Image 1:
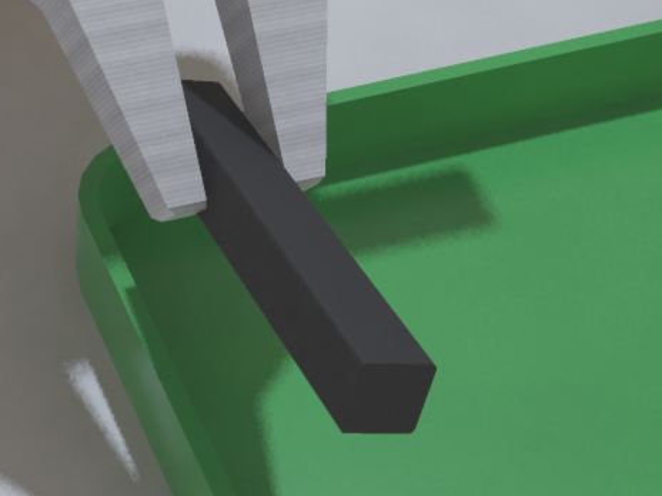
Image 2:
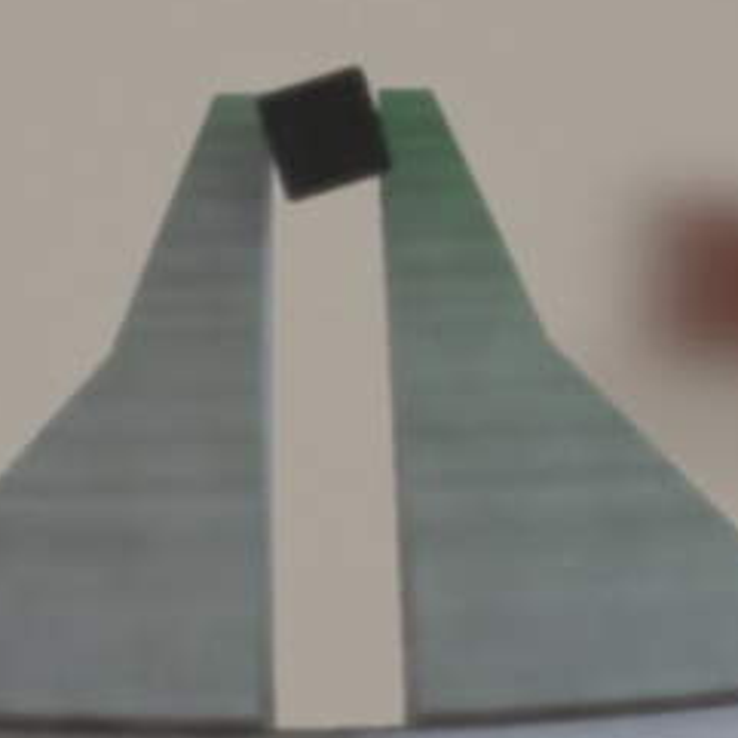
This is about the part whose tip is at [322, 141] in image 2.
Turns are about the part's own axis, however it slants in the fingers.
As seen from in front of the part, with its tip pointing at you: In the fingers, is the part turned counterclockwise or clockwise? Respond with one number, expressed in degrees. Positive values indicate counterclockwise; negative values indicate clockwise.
-16.0
